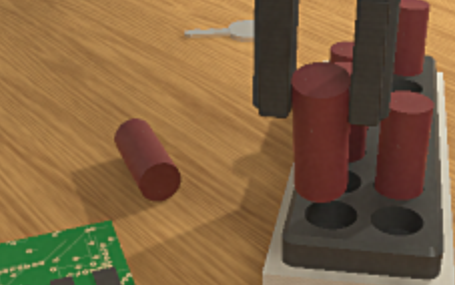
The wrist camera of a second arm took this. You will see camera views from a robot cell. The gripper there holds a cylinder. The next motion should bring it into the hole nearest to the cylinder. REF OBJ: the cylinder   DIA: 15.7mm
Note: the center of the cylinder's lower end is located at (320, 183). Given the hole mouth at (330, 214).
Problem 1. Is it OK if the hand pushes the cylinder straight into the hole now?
No. Tilt the cylinder's back end 14° away from the viewer, pivoting on its lower end. Move the cylinder 0.35 cm to the right. Then guide it straight in.
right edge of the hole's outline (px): (357, 215)
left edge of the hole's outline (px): (304, 213)
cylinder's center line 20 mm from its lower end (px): (320, 132)
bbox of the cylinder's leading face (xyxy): [294, 164, 347, 202]
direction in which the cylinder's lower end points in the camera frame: [-0.07, 0.65, 0.75]
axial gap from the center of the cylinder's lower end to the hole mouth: 1.07 cm
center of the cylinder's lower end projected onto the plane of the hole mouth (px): (319, 213)
